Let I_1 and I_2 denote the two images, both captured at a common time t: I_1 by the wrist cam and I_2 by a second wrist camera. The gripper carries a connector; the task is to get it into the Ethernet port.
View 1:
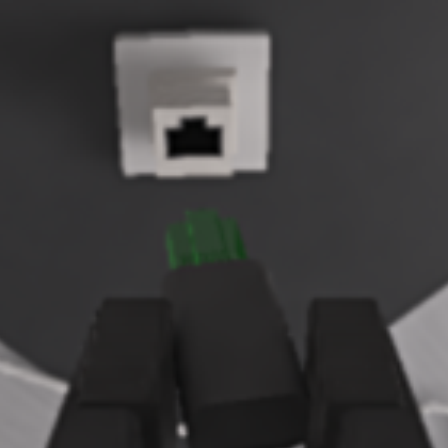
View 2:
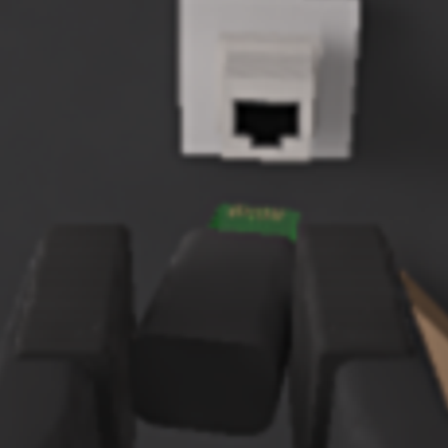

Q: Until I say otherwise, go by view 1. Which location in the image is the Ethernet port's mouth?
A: (193, 141)
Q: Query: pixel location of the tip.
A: (201, 235)
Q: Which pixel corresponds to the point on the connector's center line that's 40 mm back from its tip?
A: (244, 405)
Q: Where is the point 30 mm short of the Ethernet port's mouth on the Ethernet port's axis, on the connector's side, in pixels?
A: (195, 203)
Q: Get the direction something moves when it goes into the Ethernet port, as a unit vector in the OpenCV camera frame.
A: [-0.06, -0.67, 0.74]
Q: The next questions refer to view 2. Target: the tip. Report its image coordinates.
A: (258, 227)
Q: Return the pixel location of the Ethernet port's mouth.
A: (267, 119)
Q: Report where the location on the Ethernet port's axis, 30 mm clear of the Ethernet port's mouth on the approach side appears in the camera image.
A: (265, 190)
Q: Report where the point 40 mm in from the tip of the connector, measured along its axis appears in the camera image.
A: (207, 366)
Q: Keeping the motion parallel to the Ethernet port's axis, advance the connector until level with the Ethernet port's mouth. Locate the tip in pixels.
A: (261, 119)
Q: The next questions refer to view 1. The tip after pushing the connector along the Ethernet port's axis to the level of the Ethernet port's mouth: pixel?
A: (198, 141)
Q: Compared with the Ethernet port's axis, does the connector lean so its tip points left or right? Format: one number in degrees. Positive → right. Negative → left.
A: -7
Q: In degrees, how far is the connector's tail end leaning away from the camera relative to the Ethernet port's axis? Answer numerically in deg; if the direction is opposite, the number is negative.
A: 6
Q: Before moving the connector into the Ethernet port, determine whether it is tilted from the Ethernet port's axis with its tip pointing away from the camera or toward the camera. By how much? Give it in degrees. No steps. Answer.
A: Toward, 6 degrees
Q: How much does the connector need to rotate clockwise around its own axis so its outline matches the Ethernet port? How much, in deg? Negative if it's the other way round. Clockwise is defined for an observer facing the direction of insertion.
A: 0
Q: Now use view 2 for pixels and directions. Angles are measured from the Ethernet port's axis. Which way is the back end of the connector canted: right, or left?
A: It's canted left.
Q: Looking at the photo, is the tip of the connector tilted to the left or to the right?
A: To the right.
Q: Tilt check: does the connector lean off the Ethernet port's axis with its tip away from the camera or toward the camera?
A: Away
